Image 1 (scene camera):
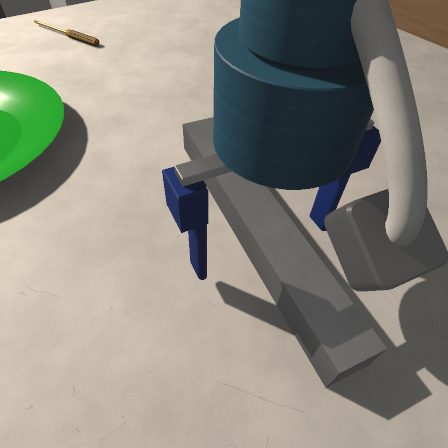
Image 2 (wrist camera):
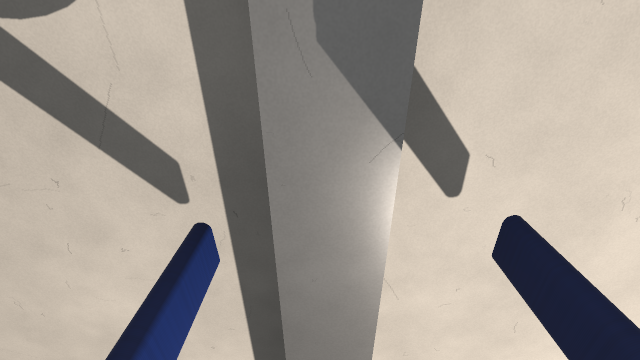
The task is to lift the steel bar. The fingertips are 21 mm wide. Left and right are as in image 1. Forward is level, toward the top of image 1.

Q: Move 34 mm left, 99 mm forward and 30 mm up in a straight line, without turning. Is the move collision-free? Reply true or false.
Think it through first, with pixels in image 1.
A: Path of the gripper's tip: [261, 245] to [221, 138]
Height above the table: 17 mm to 47 mm
Nothing is in the way.
Answer: true
